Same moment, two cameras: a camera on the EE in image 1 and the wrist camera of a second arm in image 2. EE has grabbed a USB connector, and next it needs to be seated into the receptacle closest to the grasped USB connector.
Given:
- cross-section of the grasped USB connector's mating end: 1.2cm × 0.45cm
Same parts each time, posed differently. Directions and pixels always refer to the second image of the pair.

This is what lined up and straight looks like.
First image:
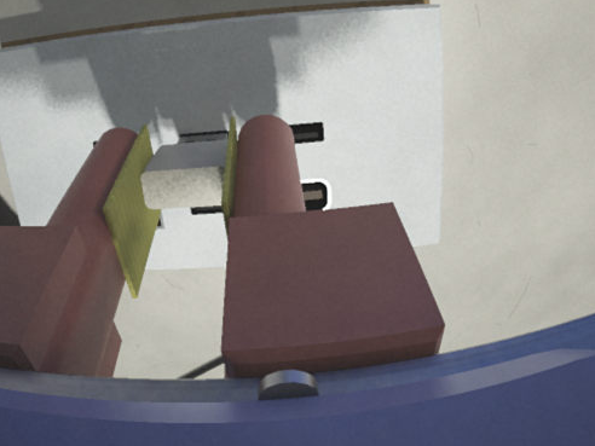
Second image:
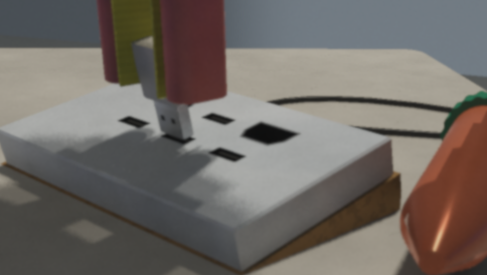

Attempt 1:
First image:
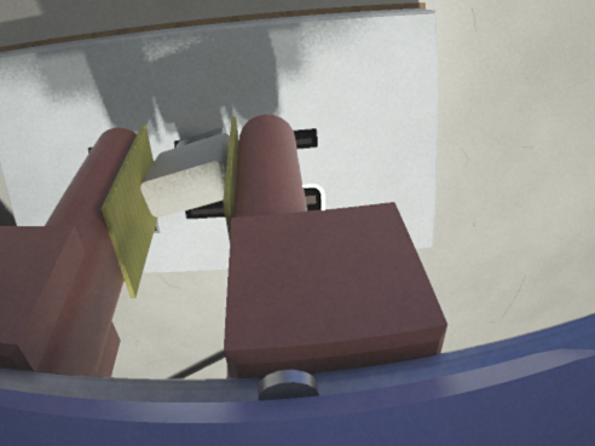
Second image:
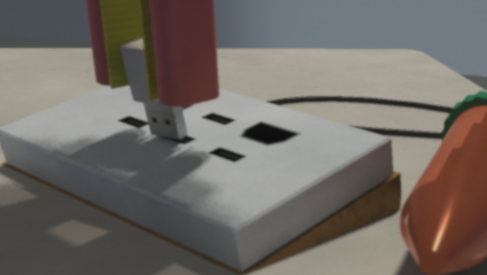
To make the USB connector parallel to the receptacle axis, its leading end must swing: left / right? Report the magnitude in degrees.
0 degrees
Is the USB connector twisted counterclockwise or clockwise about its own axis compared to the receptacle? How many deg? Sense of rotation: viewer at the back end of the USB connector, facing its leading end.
13 degrees counterclockwise
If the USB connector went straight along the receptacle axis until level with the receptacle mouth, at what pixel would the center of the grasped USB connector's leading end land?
(170, 138)
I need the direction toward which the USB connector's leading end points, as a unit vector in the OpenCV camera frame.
[0.05, 0.83, 0.55]

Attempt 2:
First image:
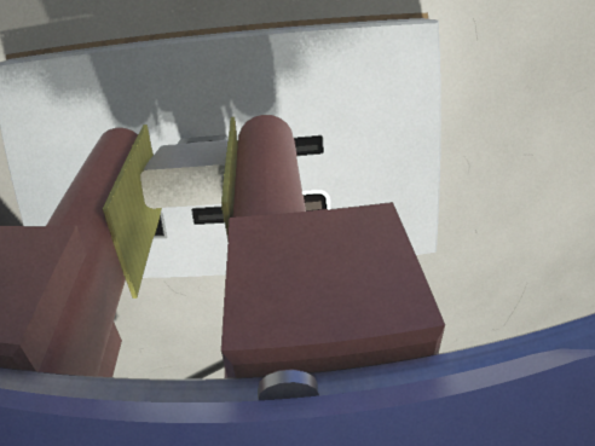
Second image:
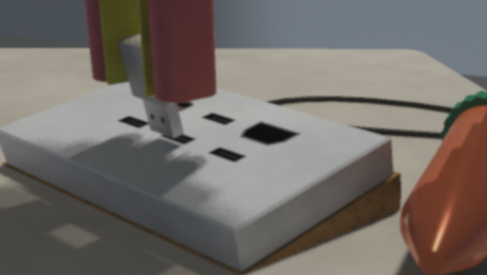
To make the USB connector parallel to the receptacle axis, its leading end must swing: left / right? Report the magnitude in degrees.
1 degree left
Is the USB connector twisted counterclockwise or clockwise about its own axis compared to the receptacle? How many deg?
0 degrees
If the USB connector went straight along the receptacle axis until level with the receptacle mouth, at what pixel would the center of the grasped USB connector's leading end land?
(169, 141)
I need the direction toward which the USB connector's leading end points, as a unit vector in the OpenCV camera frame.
[0.06, 0.82, 0.57]

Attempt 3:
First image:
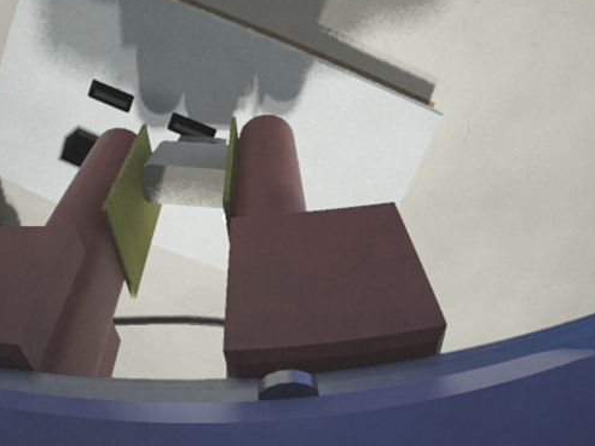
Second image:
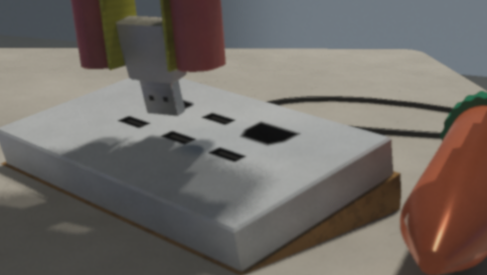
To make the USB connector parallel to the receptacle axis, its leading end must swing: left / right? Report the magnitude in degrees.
0 degrees
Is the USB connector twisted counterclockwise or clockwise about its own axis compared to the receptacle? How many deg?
19 degrees counterclockwise
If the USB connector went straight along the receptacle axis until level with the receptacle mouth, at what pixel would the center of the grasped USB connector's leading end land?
(171, 133)
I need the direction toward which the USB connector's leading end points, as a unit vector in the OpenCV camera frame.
[0.05, 0.83, 0.55]

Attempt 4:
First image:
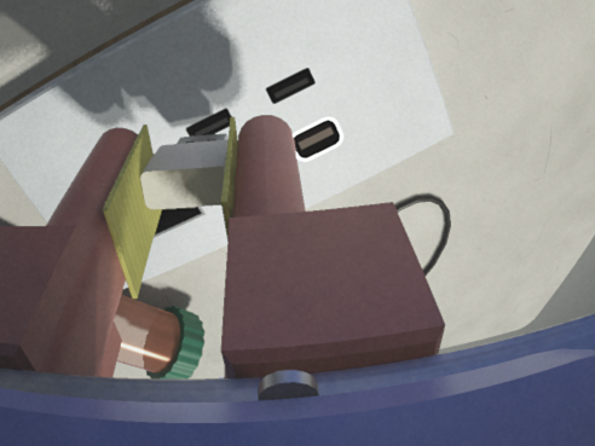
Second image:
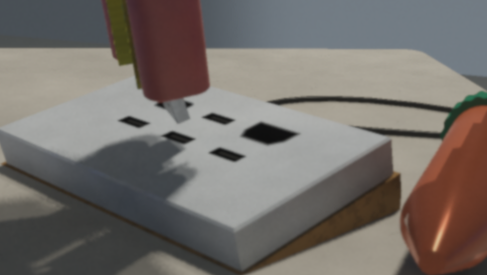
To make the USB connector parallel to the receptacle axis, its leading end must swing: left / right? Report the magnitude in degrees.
7 degrees left
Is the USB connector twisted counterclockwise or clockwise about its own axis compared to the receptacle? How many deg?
21 degrees clockwise
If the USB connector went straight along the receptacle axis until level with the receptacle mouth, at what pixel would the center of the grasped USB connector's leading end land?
(183, 138)
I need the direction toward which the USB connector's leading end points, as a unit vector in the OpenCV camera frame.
[0.12, 0.73, 0.67]

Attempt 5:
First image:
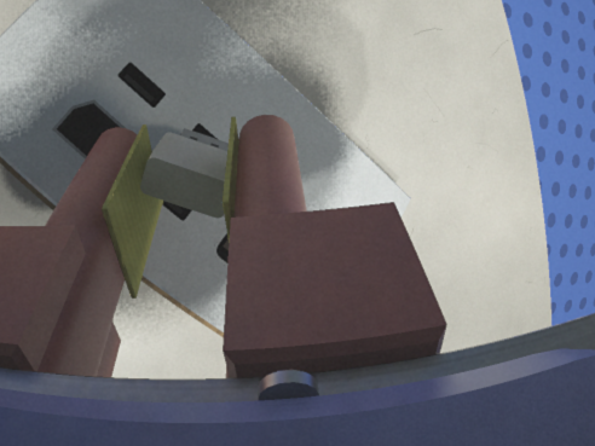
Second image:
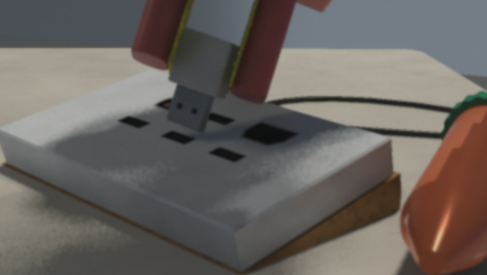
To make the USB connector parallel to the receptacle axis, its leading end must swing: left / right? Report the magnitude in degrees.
29 degrees right
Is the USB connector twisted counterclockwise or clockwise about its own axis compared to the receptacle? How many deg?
23 degrees counterclockwise
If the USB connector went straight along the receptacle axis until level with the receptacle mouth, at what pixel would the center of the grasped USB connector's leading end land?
(187, 136)
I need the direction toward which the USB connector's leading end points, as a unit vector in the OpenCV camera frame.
[-0.33, 0.93, 0.13]
